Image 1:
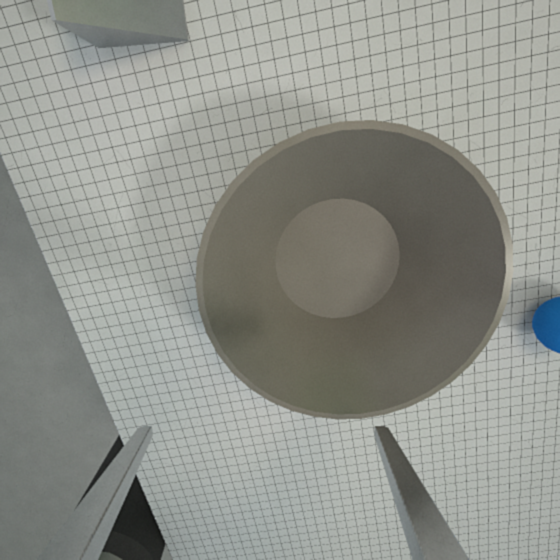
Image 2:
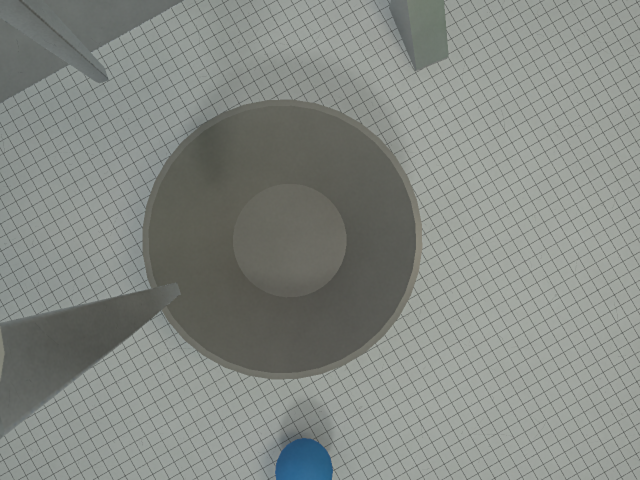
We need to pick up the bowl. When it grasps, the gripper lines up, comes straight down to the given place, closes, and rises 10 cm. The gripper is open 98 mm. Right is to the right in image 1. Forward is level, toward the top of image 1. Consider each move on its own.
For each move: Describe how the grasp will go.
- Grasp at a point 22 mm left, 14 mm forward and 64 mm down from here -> It swings in the fingers, since they grip too far from its center of mass.
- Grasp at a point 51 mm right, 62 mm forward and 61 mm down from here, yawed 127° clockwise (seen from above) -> A finger hits the bowl on the way in.
